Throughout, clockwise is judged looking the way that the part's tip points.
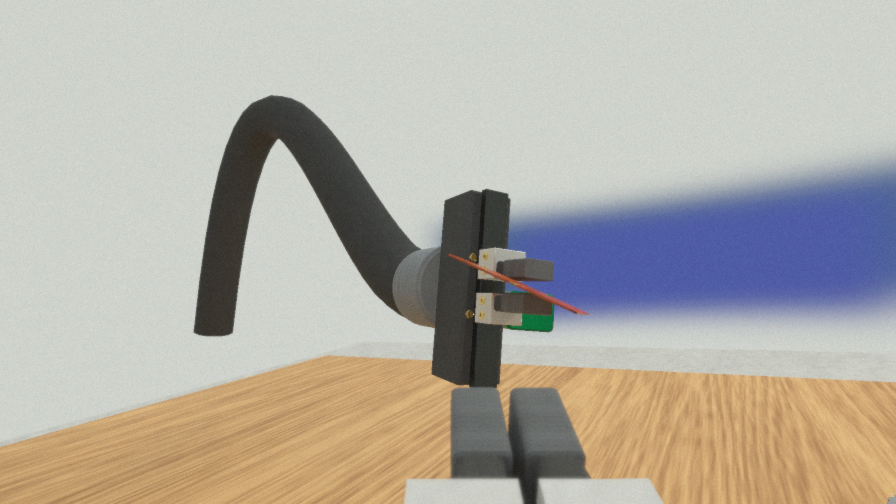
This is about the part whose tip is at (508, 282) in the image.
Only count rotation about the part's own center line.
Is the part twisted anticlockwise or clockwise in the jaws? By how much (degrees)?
21 deg anticlockwise

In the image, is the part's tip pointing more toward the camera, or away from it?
Toward
